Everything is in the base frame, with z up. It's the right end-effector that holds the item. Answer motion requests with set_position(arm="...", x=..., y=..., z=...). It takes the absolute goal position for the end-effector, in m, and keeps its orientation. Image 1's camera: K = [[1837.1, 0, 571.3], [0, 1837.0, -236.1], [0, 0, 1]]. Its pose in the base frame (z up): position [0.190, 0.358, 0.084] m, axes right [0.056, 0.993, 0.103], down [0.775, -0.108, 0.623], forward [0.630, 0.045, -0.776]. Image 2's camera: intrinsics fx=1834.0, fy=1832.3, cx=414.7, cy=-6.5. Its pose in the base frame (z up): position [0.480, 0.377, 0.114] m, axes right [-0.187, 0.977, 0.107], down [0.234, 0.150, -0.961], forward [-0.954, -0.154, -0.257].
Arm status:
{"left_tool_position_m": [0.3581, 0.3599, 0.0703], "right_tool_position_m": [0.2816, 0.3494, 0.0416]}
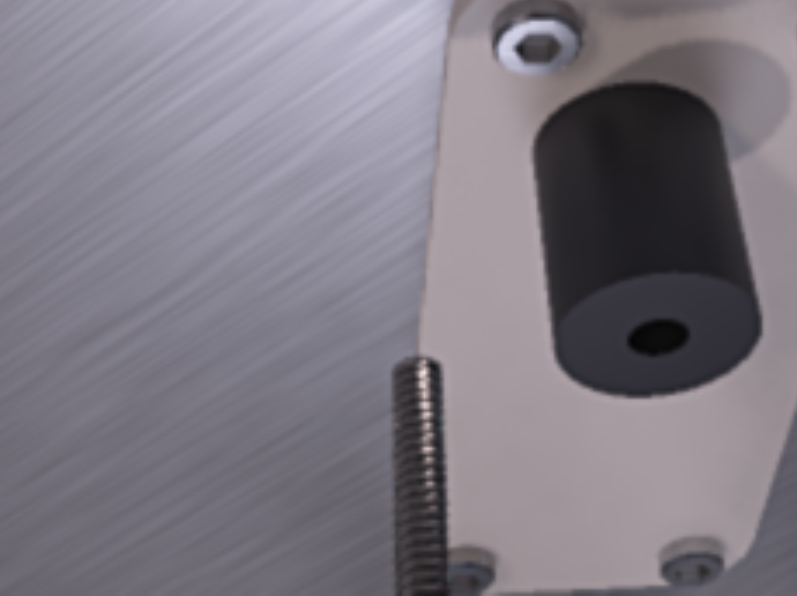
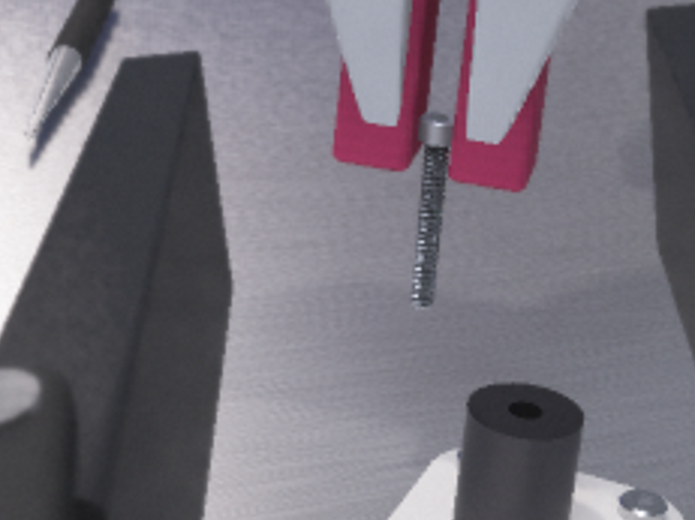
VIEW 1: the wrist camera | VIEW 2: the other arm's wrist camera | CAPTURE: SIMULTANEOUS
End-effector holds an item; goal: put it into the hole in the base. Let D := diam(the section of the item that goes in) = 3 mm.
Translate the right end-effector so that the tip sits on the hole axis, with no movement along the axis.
set_position(arm="right", x=0.2910, y=0.3639, z=0.0416)
